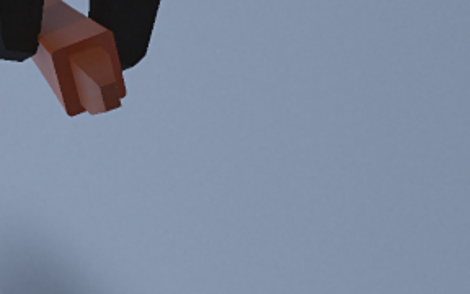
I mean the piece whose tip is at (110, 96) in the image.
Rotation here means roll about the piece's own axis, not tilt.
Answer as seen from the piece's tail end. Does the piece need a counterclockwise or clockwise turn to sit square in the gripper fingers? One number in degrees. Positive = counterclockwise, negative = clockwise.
+31
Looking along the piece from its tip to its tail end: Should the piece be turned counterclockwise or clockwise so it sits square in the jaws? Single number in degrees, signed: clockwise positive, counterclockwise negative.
+31
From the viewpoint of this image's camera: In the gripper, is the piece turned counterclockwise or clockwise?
counterclockwise
